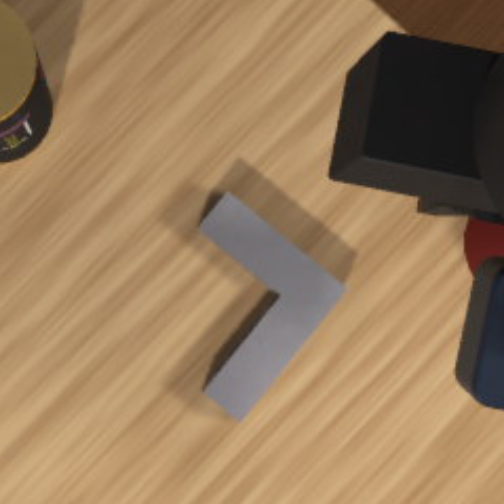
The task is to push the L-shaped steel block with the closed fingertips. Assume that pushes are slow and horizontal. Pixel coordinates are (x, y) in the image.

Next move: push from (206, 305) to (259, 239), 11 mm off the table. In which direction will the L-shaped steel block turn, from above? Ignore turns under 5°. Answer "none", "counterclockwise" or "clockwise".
clockwise
